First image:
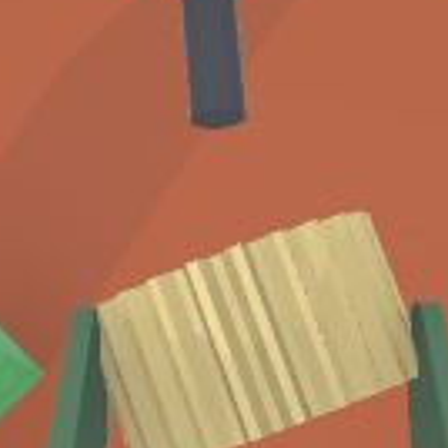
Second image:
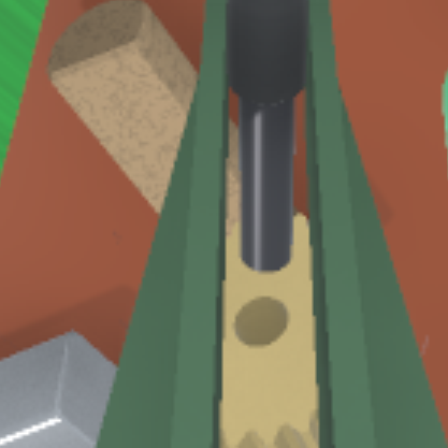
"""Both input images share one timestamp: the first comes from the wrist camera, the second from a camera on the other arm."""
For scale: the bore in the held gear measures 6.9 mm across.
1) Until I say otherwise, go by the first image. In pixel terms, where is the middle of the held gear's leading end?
(226, 266)
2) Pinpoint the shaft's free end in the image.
(218, 118)
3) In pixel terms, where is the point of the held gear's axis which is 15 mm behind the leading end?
(277, 403)
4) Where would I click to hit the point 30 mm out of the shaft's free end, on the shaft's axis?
(243, 403)
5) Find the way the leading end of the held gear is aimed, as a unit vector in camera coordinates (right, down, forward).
[-0.35, -0.92, 0.16]
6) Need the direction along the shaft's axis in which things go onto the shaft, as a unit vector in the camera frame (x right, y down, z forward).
[-0.09, -0.94, 0.33]
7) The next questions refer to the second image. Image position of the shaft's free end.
(266, 252)
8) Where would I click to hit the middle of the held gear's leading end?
(261, 321)
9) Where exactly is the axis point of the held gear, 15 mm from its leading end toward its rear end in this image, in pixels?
(291, 386)
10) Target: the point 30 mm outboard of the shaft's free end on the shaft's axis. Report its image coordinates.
(265, 429)
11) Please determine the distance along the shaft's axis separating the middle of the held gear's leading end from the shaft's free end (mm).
15.1 mm
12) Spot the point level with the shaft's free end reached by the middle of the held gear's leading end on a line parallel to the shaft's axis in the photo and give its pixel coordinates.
(261, 229)
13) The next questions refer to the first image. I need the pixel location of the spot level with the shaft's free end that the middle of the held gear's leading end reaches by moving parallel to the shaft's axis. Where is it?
(214, 131)
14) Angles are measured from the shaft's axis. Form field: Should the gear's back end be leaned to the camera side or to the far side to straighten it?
The back end should be leaned 9° to the camera side.
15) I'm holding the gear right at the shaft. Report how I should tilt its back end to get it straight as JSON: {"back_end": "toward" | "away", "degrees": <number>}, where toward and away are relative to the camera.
{"back_end": "toward", "degrees": 9}
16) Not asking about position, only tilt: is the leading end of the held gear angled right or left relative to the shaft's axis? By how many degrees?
Left, 15°
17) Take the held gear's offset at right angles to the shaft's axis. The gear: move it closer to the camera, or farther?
Closer
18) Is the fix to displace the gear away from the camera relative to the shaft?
No
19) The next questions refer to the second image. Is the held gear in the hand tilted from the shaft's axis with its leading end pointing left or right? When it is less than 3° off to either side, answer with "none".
Left
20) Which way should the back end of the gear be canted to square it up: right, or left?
It should be canted left.
